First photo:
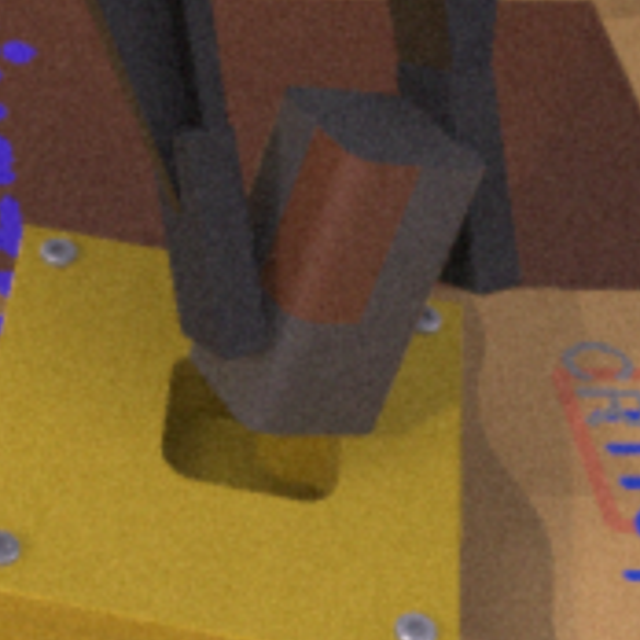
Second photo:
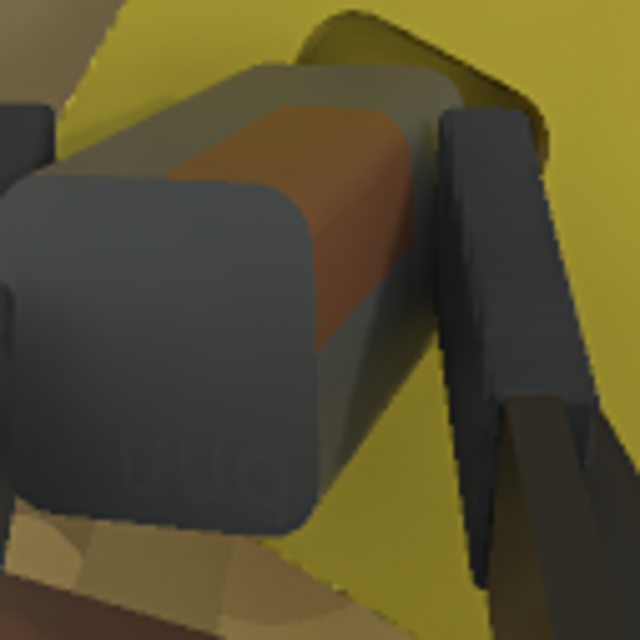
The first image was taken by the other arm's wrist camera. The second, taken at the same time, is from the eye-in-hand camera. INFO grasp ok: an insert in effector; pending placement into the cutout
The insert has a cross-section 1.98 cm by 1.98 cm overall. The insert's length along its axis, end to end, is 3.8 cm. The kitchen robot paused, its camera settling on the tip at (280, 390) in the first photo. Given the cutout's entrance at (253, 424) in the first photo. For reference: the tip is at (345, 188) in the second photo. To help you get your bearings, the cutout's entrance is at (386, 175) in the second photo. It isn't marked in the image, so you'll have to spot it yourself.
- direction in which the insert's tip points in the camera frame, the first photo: [-0.23, 0.86, 0.46]

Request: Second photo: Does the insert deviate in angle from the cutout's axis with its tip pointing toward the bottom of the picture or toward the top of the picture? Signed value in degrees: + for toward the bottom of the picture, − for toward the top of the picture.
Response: -11.9

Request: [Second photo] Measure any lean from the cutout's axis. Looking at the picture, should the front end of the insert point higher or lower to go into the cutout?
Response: lower

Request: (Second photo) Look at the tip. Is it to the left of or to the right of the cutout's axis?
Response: left

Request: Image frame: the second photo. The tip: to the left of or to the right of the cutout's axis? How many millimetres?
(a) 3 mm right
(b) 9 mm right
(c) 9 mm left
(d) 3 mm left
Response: d
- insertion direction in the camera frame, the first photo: [-0.05, 0.71, 0.70]
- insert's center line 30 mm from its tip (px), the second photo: (204, 306)
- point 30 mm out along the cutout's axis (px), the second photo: (378, 186)

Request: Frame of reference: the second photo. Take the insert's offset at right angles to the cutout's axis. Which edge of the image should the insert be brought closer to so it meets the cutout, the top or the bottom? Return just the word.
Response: top

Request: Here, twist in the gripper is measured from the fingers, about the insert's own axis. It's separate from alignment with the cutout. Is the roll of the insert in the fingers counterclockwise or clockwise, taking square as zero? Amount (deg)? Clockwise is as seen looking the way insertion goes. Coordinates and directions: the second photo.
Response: counterclockwise, 3.2 deg
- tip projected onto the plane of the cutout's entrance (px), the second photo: (347, 186)
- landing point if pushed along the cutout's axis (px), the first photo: (273, 415)
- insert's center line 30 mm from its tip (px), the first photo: (360, 186)

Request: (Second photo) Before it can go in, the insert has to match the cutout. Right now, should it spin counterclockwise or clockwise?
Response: clockwise

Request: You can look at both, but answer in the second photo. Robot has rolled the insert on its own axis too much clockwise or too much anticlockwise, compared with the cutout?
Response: anticlockwise
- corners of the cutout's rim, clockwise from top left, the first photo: (174, 346), (344, 378), (337, 508), (156, 473)
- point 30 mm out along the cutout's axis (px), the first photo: (300, 259)
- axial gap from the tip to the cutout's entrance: 5 mm

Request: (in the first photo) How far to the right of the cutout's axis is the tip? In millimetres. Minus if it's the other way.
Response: 2

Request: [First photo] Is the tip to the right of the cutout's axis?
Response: yes
